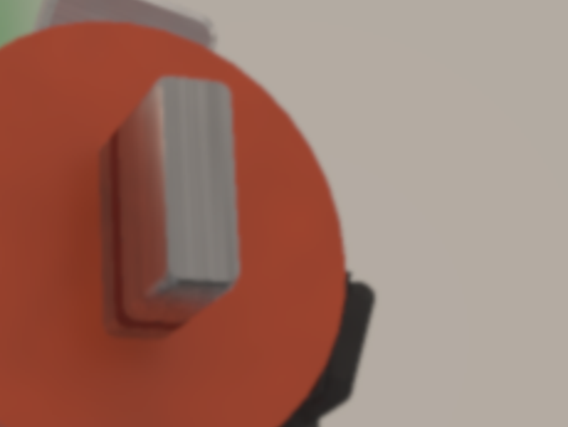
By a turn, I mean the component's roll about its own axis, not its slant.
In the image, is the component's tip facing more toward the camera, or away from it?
Toward
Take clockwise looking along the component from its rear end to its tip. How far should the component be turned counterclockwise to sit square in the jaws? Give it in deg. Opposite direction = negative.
18
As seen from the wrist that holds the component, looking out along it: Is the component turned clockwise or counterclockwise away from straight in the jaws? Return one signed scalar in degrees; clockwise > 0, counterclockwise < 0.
18
